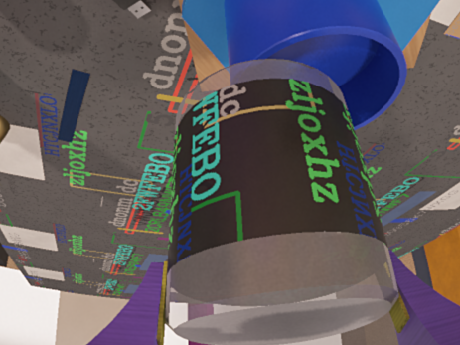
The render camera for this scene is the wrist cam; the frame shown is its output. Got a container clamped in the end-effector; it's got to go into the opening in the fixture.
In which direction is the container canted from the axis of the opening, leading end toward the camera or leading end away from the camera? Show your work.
Leading end at (261, 120)
50 mm back along its center line: (278, 269)
If it were straight, that would be at (277, 275)
The difference has a component of 5.1 px toward the camera
At about 0.87 px/mm, that's 5.1 / 0.87 = 5.9 mm
Its tail end leans asin(5.9 / 50) = 7° that way, so its leading end points away from the camera
Answer: Away
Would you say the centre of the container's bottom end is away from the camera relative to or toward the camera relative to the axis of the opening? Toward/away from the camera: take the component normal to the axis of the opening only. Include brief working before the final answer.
Leading end at (261, 120), opening at (322, 94)
Gap along the axis ≈ 10.7 mm
Pushed straight in, it lands at (257, 94)
Its miss has a component of 13.5 px toward the camera
Scale that way ≈ 1.76 px/mm
Offset = 13.5 / 1.76 = 7.7 mm
Answer: Toward
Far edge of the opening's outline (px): (325, 136)
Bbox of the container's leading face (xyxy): [182, 59, 337, 165]
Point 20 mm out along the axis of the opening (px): (334, 143)
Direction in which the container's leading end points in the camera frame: [0.00, -0.67, 0.74]
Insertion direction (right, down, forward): [-0.02, -0.76, 0.65]
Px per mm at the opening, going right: 2.8
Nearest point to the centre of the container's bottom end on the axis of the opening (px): (328, 119)
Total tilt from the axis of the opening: 7°
